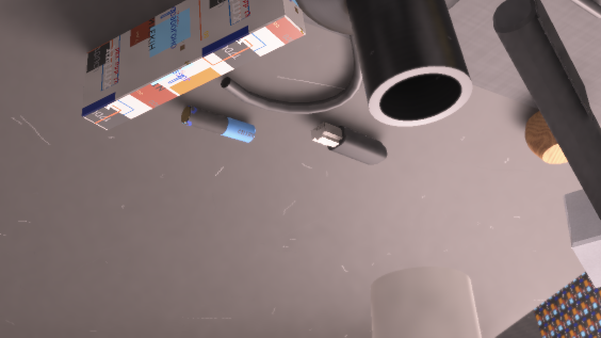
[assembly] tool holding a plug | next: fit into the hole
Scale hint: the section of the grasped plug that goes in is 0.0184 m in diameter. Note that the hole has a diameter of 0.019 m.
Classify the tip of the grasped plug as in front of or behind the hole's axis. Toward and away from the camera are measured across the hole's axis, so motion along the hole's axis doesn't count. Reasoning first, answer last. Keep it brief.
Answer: Leading end at (420, 285), hole at (420, 98)
Gap along the axis ≈ 45.0 mm
Pushed straight in, it lands at (373, 76)
Its miss has a component of 32.4 px toward the viewer
Scale that way ≈ 2.48 px/mm
Offset = 32.4 / 2.48 = 13.1 mm
Answer: in front
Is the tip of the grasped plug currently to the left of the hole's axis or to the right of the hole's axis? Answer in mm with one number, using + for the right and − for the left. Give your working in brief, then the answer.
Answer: Leading end at (420, 285), hole at (420, 98)
Gap along the axis ≈ 45.0 mm
Pushed straight in, it lands at (373, 76)
Its miss has a component of 40.8 px to the left
Scale that way ≈ 4.57 px/mm
Offset = 40.8 / 4.57 = 8.9 mm
Answer: -8.9
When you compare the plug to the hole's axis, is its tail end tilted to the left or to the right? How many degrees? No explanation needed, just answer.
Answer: 6° left
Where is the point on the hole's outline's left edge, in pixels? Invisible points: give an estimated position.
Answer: (379, 107)
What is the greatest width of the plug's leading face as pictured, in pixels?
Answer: 100
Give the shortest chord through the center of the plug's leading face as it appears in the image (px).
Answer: 34
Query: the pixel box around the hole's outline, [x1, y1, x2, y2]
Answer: [379, 73, 461, 120]
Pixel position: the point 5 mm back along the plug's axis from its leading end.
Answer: (423, 314)
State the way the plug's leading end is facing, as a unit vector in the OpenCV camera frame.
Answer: [-0.04, -0.78, 0.63]
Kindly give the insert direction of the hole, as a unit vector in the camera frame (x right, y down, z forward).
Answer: [-0.15, -0.77, 0.62]
